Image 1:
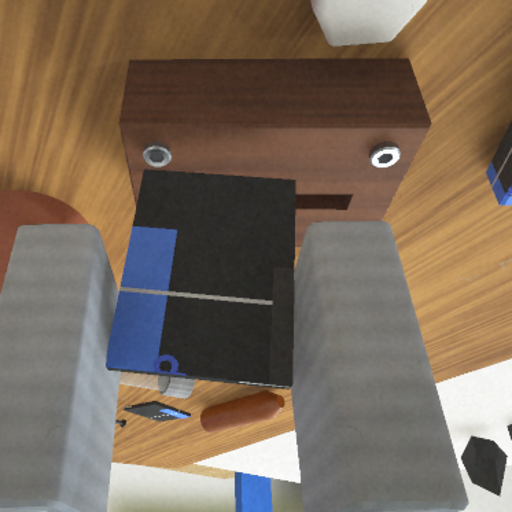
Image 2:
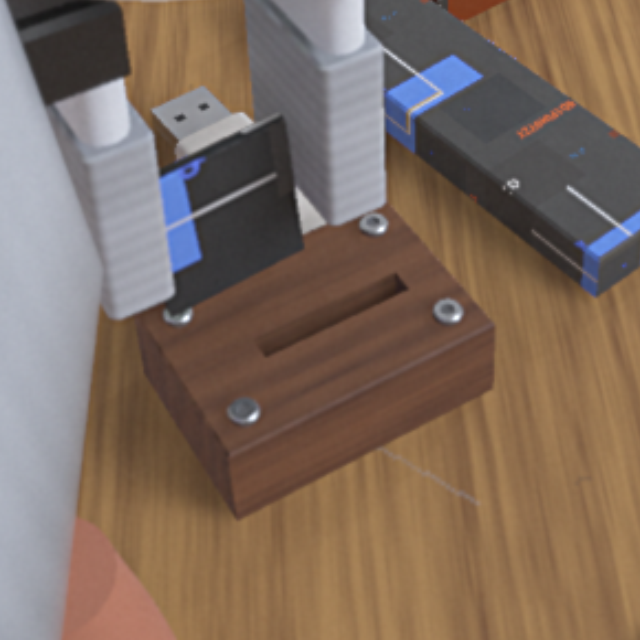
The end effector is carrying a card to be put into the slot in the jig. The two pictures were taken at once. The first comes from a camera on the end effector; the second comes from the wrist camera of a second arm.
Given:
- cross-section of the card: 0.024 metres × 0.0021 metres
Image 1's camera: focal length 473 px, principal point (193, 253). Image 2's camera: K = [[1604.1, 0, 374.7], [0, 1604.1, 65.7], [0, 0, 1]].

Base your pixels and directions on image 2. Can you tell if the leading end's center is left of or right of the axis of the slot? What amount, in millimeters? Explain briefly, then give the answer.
Leading end at (236, 279), slot at (332, 314)
Gap along the axis ≈ 4.2 mm
Pushed straight in, it lands at (238, 296)
Its miss has a component of 91.9 px left
Scale that way ≈ 6.28 px/mm
Offset = 91.9 / 6.28 = 14.6 mm
Answer: Left, 14.6 mm

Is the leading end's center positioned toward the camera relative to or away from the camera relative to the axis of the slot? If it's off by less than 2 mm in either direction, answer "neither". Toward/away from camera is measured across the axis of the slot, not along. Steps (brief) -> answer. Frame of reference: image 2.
Image 2: leading end at (236, 279), slot at (332, 314)
Image 1: leading end at (218, 177), slot at (277, 201)
Let g be the gap along the axis, d the offset away from image 2's camera, and s the offset to the right in image 2
s ≈ -14.6 mm
In image 2 it looks 6.5 mm out along the axis: 0.66 g + 0.75 d + 0.03 s = 6.5
In image 1 it looks -4.8 mm out along the axis: 0.78 g - 0.51 d + 0.36 s = -4.8
Solving: g = 4.2 mm, d = 5.5 mm
Answer: Away

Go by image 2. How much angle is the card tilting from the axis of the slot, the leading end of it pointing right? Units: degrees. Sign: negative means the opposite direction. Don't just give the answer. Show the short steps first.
Leading end at (236, 279)
30 mm back along its center line: (211, 158)
If it were straight, that would be at (219, 141)
The difference has a component of 9.1 px left
At about 6.88 px/mm, that's 9.1 / 6.88 = 1.3 mm
Its back end leans asin(1.3 / 30) = 2° that way, so its leading end points right
Answer: 2

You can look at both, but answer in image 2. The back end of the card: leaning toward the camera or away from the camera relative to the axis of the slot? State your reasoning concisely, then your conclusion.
If it were straight, the card would be seen about 43° from end-on
It's seen about 36° from end-on
Its back end leans 43 - 36 = 7° toward the camera, so its leading end points away from the camera
Answer: Toward
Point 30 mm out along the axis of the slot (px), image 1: (291, 359)
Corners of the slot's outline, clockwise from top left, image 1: (205, 193), (353, 194), (347, 209), (205, 208)
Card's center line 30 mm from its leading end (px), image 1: (198, 362)
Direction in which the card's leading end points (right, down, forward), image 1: [0.11, -0.88, 0.46]
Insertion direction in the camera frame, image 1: [0.03, -0.84, 0.54]
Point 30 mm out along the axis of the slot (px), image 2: (323, 178)
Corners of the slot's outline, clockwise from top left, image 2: (252, 339), (395, 272), (409, 289), (265, 358)
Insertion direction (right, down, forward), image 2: [0.02, 0.76, 0.65]
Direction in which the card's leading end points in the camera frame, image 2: [0.06, 0.68, 0.73]
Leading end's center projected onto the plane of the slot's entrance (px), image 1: (218, 158)

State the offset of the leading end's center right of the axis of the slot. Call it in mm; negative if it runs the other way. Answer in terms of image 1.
-9.7

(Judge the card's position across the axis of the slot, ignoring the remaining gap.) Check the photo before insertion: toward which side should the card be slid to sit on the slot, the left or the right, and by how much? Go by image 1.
The right, 9.7 mm
